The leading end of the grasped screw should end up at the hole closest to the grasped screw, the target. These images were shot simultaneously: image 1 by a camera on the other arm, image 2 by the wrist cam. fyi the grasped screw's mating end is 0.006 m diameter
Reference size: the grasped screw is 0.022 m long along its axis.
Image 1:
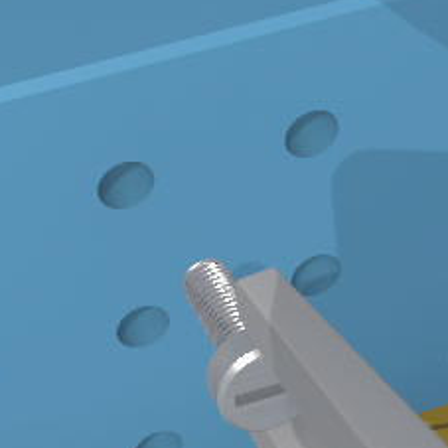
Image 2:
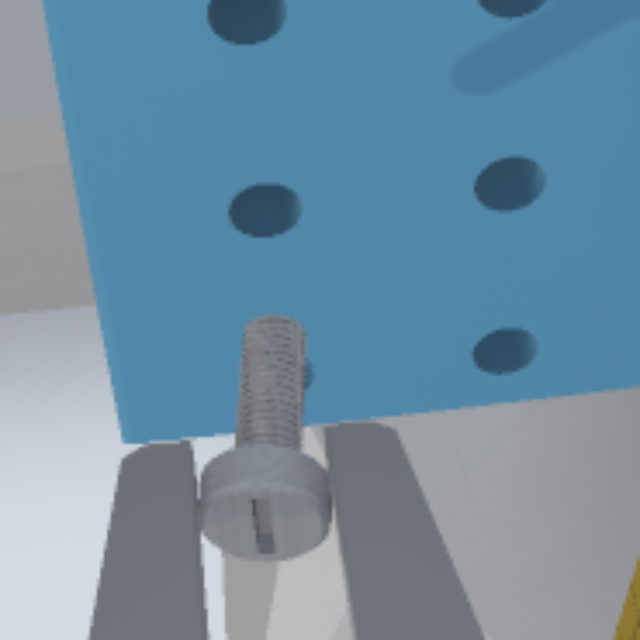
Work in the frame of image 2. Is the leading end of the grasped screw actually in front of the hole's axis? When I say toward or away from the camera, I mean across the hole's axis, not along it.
Yes
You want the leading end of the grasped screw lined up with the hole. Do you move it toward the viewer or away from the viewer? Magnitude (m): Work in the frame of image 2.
Away, 0.0033 m
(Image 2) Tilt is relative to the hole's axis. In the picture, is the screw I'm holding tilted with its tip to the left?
No
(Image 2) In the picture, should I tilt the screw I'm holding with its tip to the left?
Yes
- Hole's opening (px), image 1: (126, 185)
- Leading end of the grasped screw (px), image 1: (205, 278)
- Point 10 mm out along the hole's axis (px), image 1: (151, 234)
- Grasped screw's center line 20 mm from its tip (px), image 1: (262, 379)
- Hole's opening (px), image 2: (265, 210)
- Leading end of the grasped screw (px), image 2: (274, 334)
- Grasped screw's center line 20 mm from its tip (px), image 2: (264, 505)
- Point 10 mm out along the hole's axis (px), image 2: (274, 279)
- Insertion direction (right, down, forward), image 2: [-0.09, -0.66, 0.74]
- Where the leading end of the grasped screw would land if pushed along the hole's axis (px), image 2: (256, 187)
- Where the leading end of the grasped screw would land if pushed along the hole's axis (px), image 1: (150, 174)
